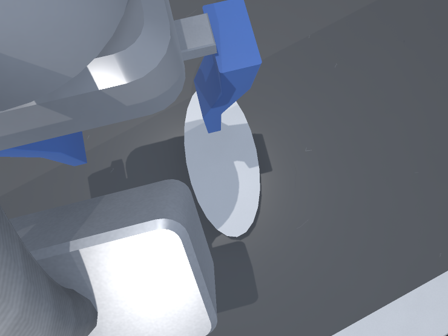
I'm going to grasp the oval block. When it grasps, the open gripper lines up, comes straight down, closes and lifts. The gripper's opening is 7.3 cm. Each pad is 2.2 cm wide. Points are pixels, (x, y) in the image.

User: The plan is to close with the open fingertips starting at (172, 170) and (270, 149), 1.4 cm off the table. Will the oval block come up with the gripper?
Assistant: Yes.
